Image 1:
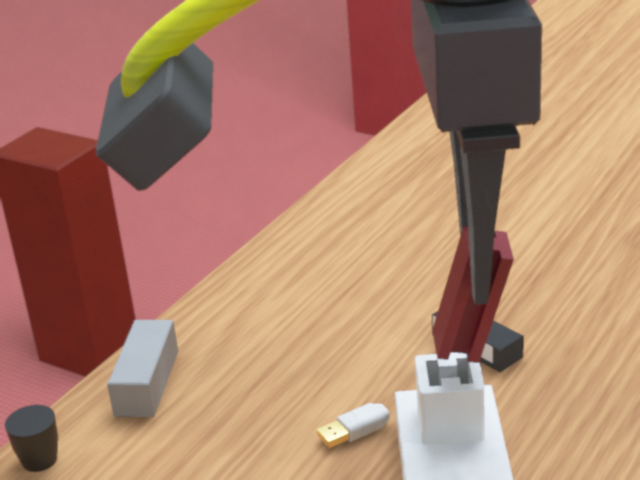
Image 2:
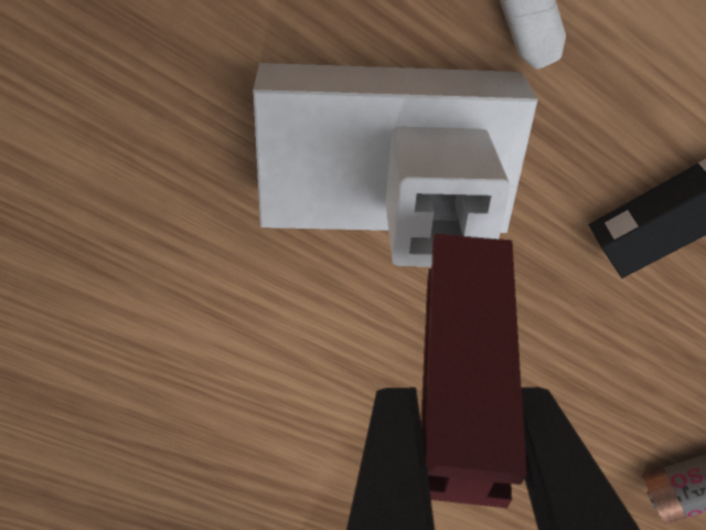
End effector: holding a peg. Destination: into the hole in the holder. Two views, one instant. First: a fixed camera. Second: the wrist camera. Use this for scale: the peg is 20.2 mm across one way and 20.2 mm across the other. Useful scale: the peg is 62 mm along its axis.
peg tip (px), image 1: (455, 346)
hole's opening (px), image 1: (449, 371)
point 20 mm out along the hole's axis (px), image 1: (448, 337)
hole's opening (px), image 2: (449, 225)
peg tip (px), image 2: (467, 261)
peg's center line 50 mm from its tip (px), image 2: (468, 433)
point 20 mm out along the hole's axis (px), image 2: (460, 269)
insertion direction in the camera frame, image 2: [-0.02, -0.61, 0.79]
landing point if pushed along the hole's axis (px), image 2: (461, 236)
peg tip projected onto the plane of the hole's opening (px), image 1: (455, 366)
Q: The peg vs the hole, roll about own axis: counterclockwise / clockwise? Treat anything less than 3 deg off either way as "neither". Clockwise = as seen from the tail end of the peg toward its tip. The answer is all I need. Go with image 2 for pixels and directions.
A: neither
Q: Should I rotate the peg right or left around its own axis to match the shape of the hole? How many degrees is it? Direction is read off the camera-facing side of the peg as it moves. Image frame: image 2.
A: right, 2 deg
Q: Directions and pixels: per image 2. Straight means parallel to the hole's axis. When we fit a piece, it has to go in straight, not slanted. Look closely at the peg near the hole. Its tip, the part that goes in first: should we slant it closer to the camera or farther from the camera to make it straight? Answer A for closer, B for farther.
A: B
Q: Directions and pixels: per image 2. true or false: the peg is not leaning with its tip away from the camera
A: true
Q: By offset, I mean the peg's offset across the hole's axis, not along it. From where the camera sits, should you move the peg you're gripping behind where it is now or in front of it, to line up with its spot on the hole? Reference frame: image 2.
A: In front
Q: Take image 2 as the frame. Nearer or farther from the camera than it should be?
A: farther
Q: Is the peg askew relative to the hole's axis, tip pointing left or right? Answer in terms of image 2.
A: right
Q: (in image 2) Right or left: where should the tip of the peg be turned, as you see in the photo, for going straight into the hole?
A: left
